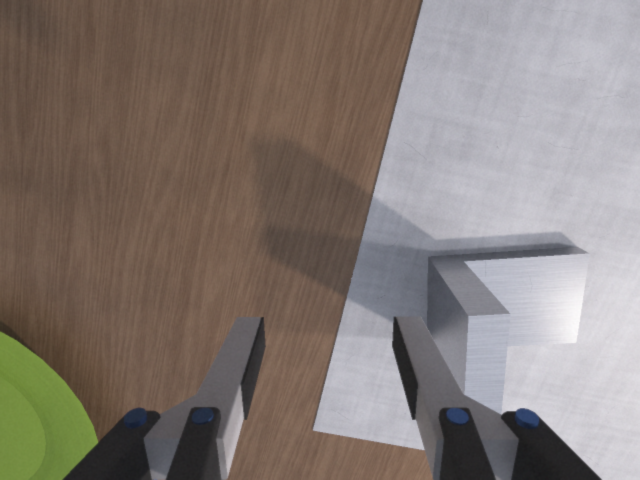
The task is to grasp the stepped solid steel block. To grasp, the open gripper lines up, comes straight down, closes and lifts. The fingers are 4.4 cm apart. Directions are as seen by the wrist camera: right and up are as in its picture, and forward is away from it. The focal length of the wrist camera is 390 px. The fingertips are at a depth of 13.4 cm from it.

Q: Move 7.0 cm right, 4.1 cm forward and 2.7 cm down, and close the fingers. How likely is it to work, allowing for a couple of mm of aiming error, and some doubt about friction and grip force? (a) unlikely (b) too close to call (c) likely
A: b

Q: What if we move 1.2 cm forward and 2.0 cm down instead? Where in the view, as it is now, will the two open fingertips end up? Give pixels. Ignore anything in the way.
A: [269, 376] and [386, 376]

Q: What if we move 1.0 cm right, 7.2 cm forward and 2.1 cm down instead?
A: [302, 338] and [386, 338]
